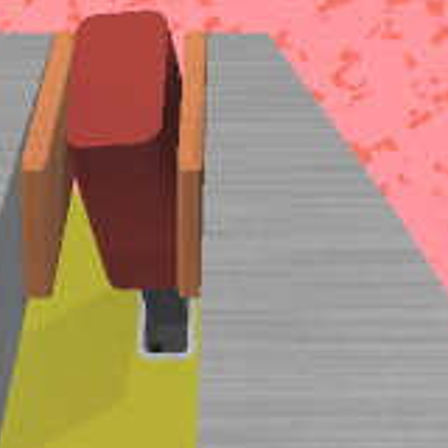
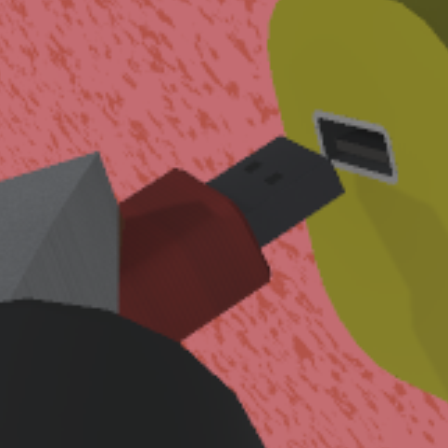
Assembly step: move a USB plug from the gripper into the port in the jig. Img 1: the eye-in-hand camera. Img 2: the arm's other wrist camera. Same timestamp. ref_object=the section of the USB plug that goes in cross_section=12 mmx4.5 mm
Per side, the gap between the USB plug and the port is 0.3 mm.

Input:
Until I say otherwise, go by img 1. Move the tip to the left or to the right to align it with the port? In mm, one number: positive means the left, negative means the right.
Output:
0.3
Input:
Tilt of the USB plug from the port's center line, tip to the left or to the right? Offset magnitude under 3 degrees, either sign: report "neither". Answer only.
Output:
right
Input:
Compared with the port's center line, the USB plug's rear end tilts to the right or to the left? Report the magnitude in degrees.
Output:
left, 13 degrees
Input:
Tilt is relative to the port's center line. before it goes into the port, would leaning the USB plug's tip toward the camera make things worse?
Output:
yes
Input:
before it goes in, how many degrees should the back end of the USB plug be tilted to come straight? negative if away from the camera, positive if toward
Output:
+7°
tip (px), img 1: (171,280)
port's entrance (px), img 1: (167,302)
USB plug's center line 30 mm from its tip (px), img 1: (128,119)
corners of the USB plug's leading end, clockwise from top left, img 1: (155,239), (191,236), (189,324), (150,327)
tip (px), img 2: (312,162)
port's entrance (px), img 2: (354,146)
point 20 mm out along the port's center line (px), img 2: (206,213)
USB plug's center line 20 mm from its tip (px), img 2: (163,260)
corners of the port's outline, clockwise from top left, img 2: (316,116), (384,133), (394,177), (326,158)
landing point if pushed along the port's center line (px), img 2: (353,143)
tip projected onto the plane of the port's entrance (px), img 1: (169,301)
